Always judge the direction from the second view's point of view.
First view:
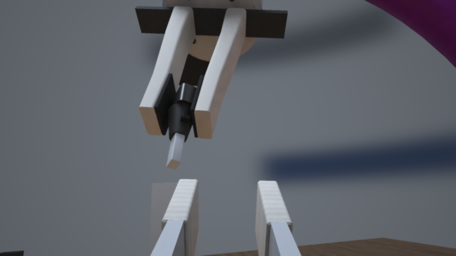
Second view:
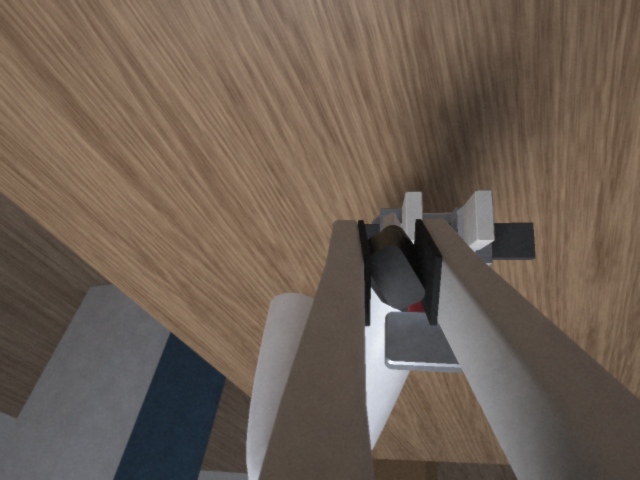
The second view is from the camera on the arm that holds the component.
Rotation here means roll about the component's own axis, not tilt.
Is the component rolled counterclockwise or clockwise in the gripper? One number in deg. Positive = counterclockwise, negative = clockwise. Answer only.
30.5
